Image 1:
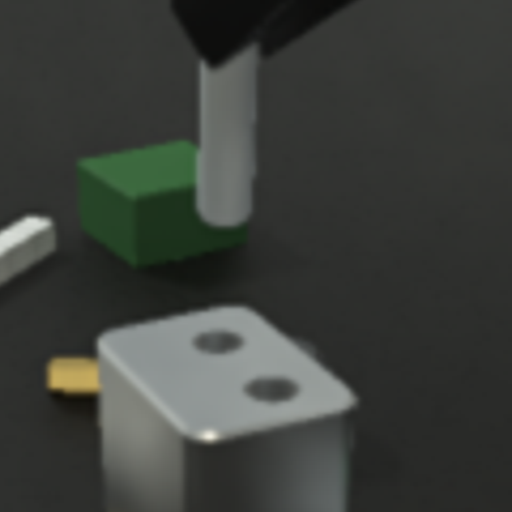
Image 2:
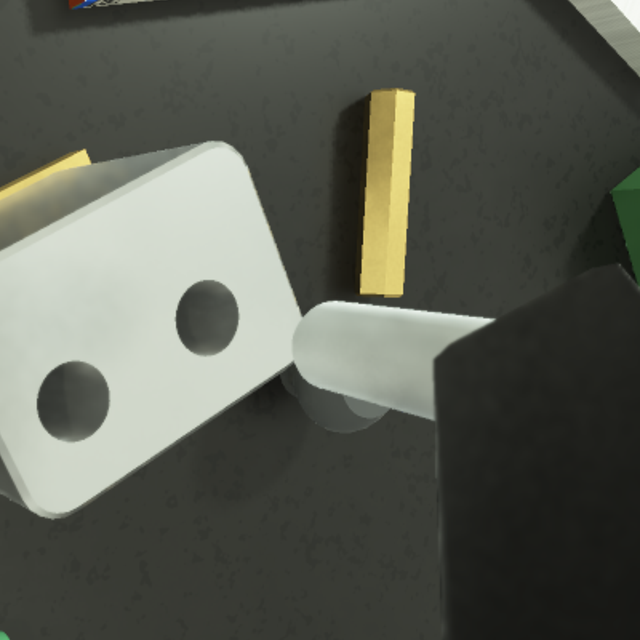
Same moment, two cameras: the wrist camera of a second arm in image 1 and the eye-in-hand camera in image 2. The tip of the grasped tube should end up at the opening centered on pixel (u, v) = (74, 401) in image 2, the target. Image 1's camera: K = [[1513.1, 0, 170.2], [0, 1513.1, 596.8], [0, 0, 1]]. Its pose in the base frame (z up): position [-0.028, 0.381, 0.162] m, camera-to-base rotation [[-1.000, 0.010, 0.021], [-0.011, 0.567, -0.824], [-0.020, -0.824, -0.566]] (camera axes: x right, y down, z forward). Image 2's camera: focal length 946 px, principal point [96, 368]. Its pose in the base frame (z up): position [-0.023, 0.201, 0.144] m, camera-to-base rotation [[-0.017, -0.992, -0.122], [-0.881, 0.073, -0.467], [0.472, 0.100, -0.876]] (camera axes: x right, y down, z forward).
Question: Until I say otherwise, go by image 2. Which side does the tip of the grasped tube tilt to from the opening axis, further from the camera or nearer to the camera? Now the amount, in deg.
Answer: 10° further
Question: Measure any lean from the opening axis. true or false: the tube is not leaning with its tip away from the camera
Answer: false
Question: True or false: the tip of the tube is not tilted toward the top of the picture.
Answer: False
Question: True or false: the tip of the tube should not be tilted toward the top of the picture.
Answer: True
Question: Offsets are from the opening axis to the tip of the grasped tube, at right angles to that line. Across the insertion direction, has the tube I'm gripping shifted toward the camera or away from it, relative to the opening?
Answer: It has shifted away from the camera.
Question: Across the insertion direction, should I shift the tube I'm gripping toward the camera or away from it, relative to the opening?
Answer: I should shift it toward the camera.
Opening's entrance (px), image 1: [272, 389]
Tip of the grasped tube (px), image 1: [225, 213]
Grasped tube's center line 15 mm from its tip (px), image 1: [227, 130]
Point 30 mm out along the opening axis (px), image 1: [275, 216]
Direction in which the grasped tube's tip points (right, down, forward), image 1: [0.00, 0.71, 0.71]
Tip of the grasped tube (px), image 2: [326, 344]
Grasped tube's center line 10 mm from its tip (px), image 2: [386, 356]
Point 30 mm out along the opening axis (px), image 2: [228, 446]
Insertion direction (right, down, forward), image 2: [-0.47, -0.10, 0.88]
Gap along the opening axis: 24.6 mm
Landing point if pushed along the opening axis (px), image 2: [189, 328]
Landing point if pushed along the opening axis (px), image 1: [224, 348]
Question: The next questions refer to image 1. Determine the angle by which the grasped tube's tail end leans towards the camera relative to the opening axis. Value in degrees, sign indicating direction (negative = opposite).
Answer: 11
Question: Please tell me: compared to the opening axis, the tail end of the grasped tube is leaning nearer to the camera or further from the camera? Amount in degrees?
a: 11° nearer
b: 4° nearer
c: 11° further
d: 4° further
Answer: a
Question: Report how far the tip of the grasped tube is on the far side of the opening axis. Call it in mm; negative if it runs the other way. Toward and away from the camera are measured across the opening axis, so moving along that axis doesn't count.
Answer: 15.8
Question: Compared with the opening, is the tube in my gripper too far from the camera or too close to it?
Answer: It's too far from the camera.
